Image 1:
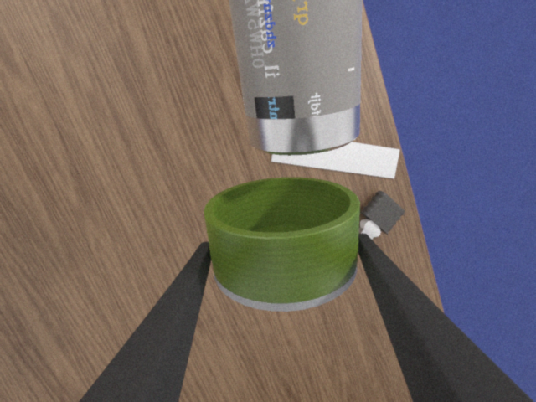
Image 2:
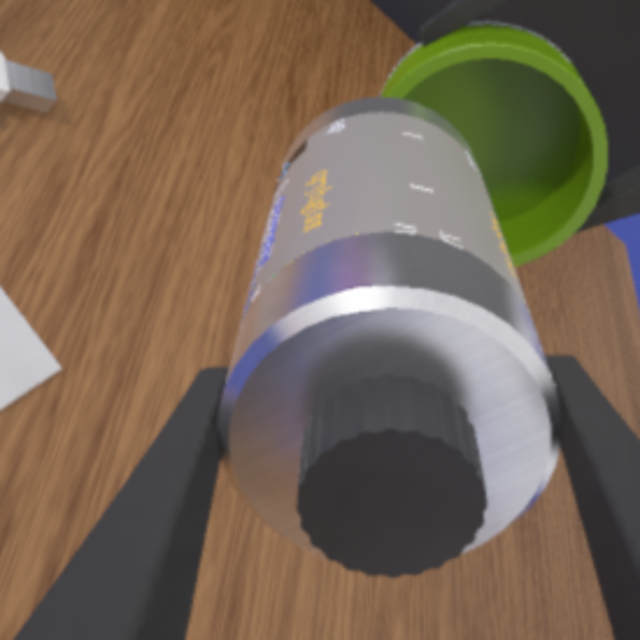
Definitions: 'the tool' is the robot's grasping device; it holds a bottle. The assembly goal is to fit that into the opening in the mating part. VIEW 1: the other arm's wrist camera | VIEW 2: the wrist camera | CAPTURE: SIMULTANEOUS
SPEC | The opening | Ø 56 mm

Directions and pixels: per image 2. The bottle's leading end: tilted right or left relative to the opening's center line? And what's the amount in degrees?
4.9 deg left
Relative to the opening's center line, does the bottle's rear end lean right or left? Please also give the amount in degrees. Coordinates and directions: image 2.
4.9 deg right
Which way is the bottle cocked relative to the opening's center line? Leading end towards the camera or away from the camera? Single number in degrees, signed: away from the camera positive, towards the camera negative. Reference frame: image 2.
0.1
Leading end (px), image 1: x=303, y=139
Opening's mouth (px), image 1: x=280, y=200
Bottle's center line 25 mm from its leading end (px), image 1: x=299, y=81
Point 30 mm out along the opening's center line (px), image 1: x=276, y=126
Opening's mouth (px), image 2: x=485, y=164
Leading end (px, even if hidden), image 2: x=379, y=193
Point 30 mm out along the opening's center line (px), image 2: x=490, y=207
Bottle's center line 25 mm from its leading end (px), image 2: x=380, y=235
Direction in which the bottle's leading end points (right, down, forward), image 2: [0.01, -0.43, 0.90]
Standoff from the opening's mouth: 20.0 mm
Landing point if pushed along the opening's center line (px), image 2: x=384, y=166
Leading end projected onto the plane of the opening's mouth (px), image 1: x=304, y=180
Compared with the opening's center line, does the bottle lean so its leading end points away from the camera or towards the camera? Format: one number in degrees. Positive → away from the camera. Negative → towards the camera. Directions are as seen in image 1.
4.4
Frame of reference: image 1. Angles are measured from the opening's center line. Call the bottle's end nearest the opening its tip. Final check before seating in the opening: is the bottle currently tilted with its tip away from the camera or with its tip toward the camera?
It is tilted with its tip 4.4° away from the camera.
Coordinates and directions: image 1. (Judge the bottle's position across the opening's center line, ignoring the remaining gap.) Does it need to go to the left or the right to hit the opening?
left
